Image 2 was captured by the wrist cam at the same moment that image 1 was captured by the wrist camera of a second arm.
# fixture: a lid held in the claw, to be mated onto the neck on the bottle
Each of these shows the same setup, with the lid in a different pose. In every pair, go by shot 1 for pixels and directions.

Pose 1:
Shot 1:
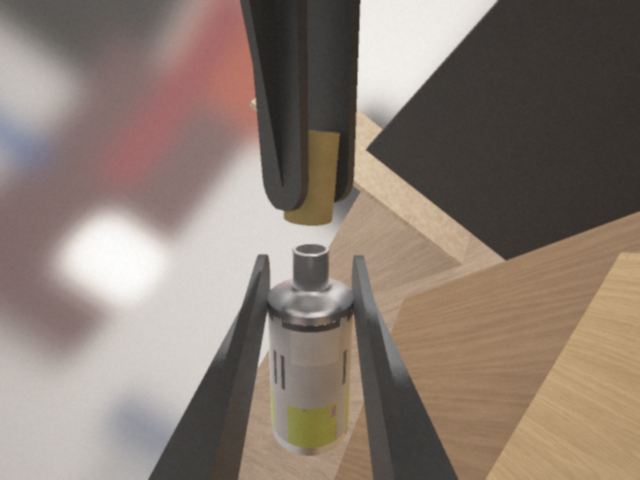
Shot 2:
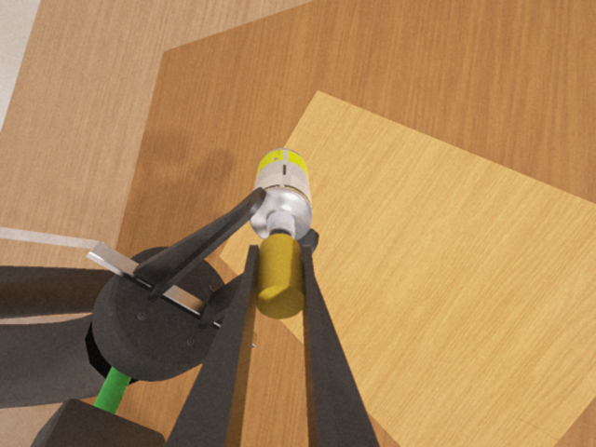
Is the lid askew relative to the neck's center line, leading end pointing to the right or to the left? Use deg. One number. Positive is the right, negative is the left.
-3
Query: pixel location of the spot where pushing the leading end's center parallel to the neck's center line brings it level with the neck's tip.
(307,247)
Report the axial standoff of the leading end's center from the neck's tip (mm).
10.7

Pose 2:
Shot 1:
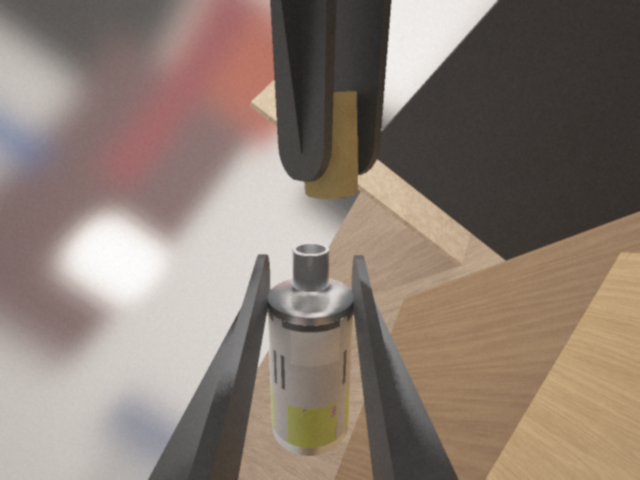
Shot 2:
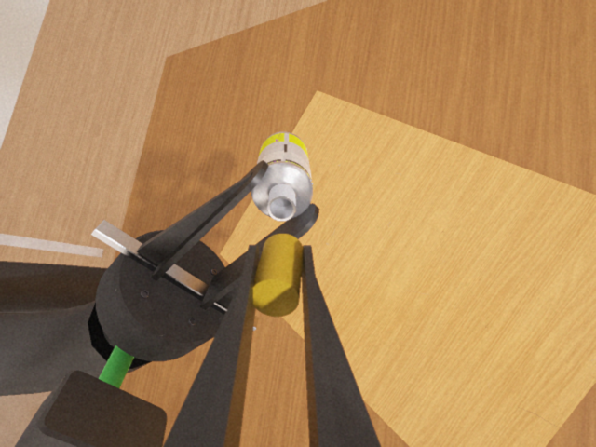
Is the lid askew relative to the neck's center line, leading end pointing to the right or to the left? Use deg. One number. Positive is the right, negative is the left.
4
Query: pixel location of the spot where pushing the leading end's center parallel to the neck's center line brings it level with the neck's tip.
(330,254)
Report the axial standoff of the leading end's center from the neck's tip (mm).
21.7

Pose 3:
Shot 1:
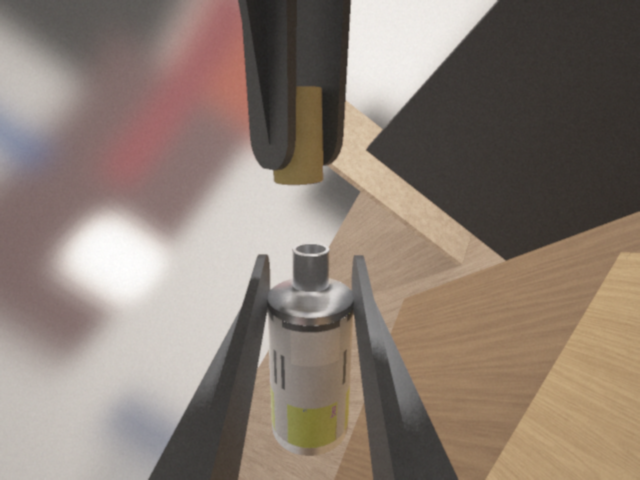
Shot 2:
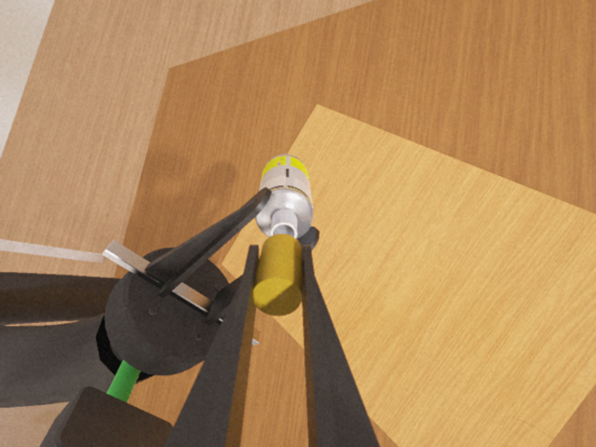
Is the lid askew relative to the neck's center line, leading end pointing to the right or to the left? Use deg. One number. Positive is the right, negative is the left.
2
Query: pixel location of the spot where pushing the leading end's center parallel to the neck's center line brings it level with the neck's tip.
(299,244)
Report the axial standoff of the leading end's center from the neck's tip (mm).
23.7
